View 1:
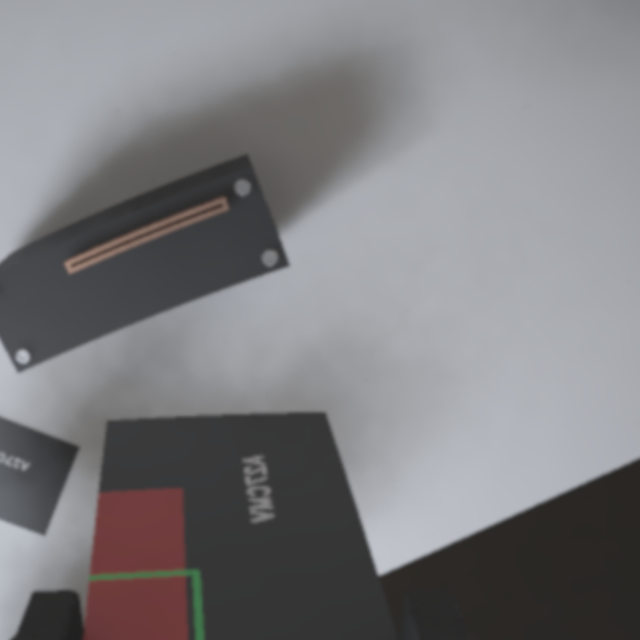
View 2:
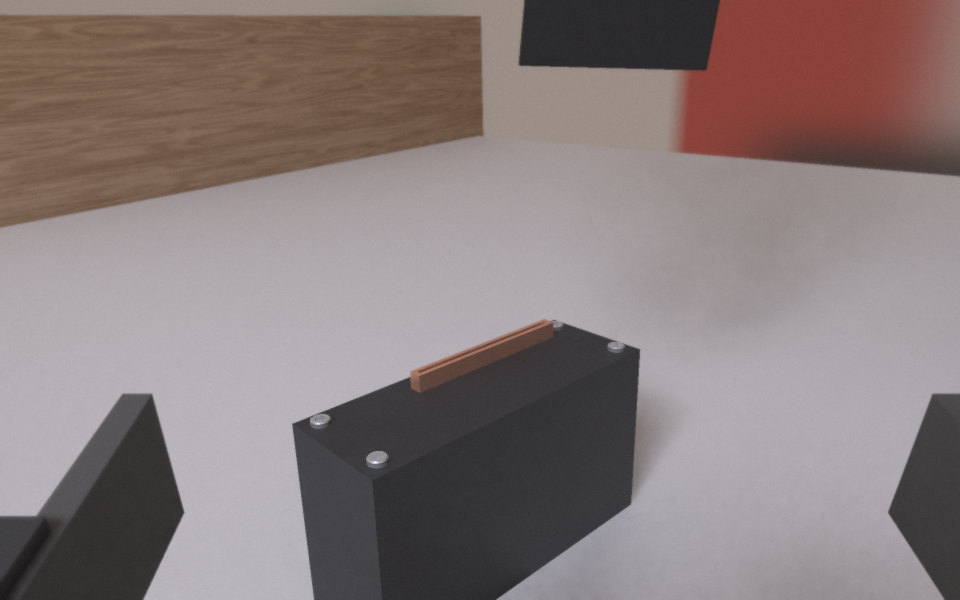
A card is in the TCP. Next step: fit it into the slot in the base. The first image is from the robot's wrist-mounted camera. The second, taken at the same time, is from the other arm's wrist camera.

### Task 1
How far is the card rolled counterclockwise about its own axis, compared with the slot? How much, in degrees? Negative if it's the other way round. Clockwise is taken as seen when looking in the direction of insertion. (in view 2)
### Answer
-21

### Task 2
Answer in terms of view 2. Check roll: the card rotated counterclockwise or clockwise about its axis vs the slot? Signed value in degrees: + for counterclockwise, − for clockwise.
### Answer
-21

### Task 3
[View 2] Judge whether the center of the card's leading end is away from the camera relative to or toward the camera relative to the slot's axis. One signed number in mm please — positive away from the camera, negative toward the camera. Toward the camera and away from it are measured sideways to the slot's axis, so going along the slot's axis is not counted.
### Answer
-17

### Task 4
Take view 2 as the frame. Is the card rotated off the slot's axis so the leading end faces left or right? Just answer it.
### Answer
Left

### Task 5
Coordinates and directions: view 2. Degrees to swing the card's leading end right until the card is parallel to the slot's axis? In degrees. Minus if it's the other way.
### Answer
6

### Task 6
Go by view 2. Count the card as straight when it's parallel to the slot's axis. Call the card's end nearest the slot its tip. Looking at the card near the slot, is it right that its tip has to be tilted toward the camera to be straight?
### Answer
Yes

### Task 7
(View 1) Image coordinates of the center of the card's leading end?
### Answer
(216, 415)

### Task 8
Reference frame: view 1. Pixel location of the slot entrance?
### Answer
(144, 234)

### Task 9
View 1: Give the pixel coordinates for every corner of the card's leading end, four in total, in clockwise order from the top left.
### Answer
(112, 419), (320, 411), (319, 414), (112, 422)

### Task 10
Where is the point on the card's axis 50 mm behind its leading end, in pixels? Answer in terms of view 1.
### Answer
(230, 542)

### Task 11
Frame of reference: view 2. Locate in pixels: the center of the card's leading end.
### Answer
(617, 68)

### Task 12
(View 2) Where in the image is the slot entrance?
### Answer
(487, 345)

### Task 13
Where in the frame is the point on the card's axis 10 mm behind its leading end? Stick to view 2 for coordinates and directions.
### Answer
(623, 25)

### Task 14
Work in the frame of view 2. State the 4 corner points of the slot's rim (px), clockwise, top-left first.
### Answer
(419, 370), (542, 321), (545, 323), (422, 371)

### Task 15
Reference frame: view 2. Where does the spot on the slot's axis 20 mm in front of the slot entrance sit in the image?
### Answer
(485, 284)

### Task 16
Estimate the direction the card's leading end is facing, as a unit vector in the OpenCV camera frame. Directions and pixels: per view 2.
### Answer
[-0.07, 0.91, 0.41]

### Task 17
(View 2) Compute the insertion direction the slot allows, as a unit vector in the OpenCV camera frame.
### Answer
[0.02, 0.94, 0.34]

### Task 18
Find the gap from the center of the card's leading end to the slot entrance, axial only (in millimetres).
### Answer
83 mm

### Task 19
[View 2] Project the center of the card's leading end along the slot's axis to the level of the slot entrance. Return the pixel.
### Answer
(604, 370)

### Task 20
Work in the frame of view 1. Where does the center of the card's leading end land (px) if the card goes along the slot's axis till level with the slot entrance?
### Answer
(218, 319)

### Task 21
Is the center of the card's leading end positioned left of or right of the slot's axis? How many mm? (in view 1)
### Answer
Right, 24 mm

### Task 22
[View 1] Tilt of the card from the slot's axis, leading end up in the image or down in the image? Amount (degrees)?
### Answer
Up, 6 degrees

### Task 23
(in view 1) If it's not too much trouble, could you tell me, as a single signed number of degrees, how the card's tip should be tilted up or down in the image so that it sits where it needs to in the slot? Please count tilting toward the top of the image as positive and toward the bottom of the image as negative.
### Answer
-6°
